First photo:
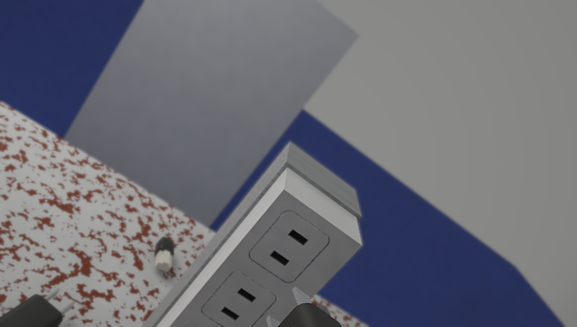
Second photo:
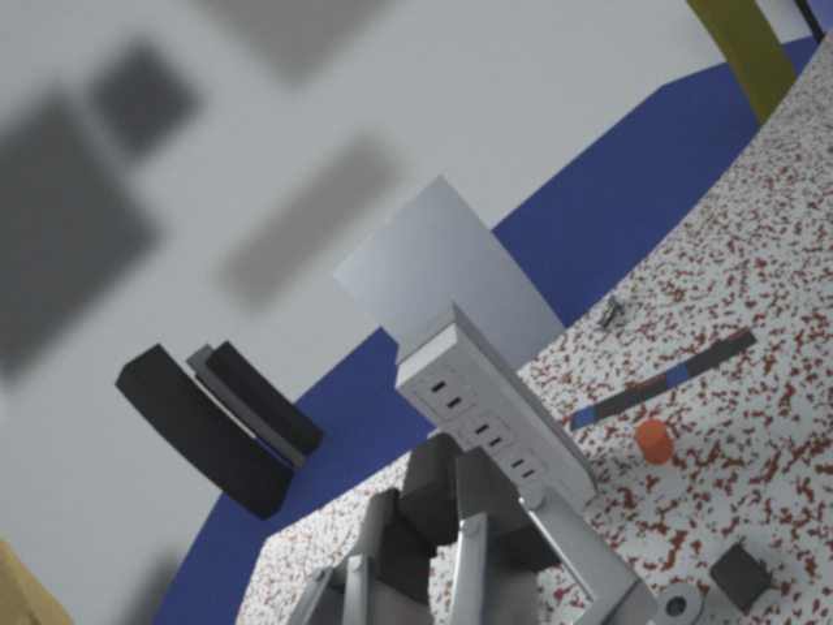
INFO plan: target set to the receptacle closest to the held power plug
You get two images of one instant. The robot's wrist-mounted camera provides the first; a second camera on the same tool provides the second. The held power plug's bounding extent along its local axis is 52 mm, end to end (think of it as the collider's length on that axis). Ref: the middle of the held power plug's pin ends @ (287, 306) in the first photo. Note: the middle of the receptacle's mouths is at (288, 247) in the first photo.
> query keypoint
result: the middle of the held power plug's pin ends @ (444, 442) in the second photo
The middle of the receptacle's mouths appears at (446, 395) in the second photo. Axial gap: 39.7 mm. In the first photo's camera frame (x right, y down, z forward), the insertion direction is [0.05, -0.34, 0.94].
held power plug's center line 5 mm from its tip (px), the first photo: (290, 315)
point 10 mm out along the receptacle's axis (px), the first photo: (287, 261)
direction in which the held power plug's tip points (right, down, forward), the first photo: [-0.20, -0.25, 0.95]
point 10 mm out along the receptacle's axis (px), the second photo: (447, 406)
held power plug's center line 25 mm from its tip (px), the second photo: (443, 473)
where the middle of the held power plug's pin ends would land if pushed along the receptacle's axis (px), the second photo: (443, 391)
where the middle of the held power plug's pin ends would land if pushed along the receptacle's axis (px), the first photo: (292, 243)
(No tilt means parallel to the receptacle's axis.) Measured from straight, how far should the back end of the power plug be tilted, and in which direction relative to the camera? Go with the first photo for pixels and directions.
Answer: 6°, away from the camera
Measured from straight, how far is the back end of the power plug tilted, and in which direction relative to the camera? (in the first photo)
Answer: 6°, toward the camera
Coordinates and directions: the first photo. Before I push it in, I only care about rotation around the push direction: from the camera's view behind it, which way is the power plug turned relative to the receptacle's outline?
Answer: Clockwise
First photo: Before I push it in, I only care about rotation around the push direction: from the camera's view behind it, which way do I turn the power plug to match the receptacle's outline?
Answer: Counterclockwise
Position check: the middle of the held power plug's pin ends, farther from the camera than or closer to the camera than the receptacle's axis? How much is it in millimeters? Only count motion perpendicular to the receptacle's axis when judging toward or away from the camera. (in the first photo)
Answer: 2.3 mm closer
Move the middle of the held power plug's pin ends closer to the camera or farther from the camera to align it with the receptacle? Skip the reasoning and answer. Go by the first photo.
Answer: farther
